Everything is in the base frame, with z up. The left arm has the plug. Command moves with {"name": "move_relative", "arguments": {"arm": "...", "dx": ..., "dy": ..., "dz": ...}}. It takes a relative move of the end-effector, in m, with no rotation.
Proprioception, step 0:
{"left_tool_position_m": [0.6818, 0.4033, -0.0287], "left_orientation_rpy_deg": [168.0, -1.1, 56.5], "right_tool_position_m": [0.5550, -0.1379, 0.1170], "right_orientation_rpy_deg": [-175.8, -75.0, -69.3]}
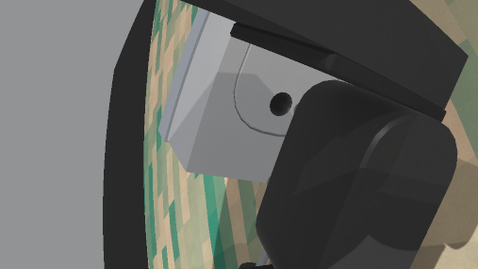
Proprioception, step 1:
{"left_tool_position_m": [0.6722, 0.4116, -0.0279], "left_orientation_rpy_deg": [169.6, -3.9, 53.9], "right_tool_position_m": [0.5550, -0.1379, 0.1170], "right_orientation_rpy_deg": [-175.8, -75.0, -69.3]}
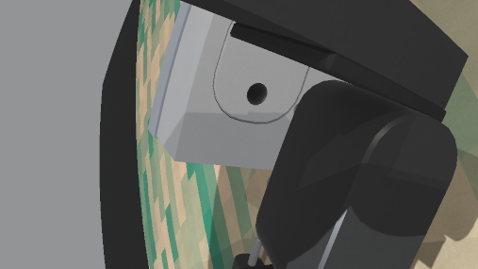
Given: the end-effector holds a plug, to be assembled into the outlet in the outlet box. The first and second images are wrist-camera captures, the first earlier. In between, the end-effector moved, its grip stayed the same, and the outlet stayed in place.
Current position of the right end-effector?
[0.5550, -0.1379, 0.1170]
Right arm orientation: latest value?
[-175.8, -75.0, -69.3]
